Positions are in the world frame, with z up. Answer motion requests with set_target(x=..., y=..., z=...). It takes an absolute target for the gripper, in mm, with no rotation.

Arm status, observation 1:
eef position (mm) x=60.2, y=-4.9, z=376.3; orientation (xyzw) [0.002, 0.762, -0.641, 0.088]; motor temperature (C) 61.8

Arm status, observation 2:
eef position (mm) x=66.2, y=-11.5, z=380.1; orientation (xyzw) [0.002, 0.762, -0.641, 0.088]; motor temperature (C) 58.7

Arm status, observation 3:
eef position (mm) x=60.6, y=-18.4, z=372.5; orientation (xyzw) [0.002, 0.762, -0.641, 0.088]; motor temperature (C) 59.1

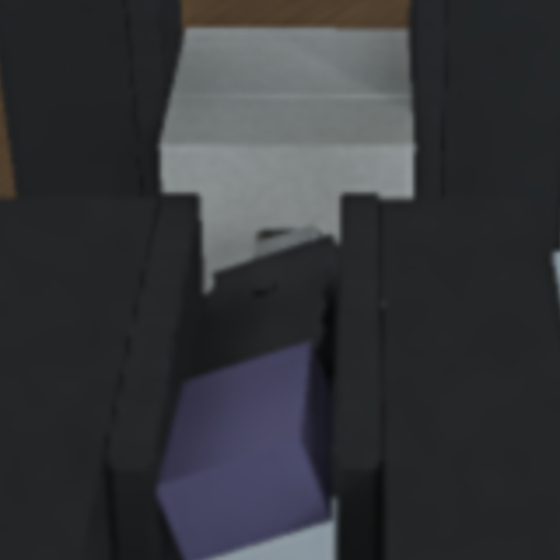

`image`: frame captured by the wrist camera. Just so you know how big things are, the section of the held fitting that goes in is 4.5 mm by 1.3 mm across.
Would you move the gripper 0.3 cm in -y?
set_target(x=60.6, y=-21.4, z=372.5)

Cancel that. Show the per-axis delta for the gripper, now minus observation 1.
x=0.4, y=-13.5, z=-3.8
